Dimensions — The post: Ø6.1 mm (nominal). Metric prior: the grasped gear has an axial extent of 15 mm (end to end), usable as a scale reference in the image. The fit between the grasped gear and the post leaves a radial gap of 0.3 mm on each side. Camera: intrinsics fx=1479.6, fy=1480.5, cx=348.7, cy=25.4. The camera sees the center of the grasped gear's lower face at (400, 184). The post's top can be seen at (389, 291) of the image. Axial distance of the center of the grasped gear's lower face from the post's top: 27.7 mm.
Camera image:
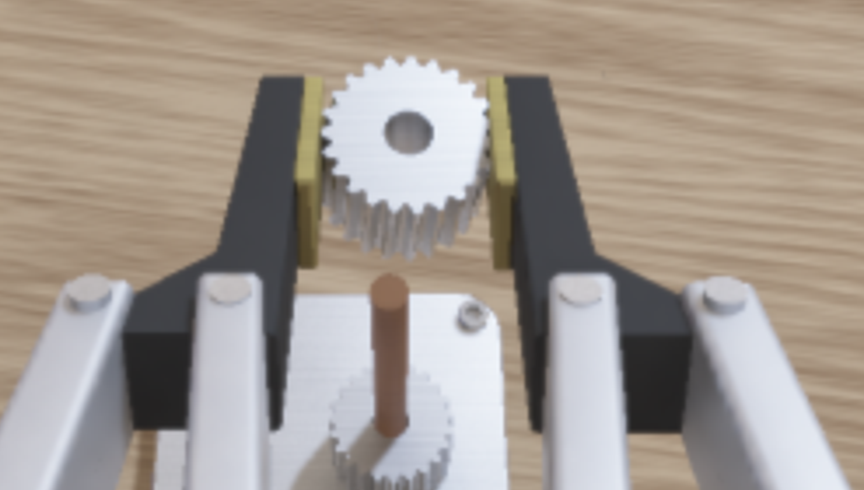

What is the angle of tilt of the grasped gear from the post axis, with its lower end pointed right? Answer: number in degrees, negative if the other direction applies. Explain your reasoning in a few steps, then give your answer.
Lower end at (400, 184)
10 mm back along its center line: (405, 151)
If it were straight, that would be at (400, 146)
The difference has a component of 5.1 px right
At about 7.56 px/mm, that's 5.1 / 7.56 = 0.7 mm
Its back end leans asin(0.7 / 10) = 4° that way, so its lower end points left
Answer: -4
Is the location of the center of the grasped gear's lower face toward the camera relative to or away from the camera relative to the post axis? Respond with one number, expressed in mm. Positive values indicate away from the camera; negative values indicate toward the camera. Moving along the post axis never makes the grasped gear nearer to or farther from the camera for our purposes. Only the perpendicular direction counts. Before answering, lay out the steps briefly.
Lower end at (400, 184), post at (389, 291)
Gap along the axis ≈ 27.7 mm
Pushed straight on, it lands at (400, 275)
Its miss has a component of 16.3 px away from the camera
Scale that way ≈ 5.97 px/mm
Offset = 16.3 / 5.97 = 2.7 mm
Answer: +2.7
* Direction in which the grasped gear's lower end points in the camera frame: [-0.04, 0.53, 0.85]
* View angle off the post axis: 26 degrees
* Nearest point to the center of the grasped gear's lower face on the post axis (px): (388, 201)
